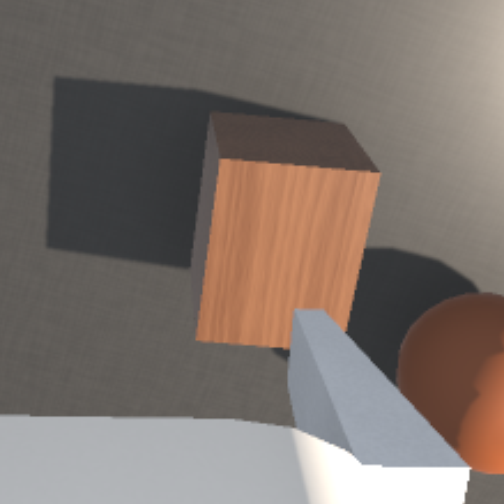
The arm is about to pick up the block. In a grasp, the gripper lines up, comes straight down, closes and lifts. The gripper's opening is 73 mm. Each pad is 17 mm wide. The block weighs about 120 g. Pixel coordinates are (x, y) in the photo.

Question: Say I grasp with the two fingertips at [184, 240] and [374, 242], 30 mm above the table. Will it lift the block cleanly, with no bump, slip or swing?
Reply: Yes.
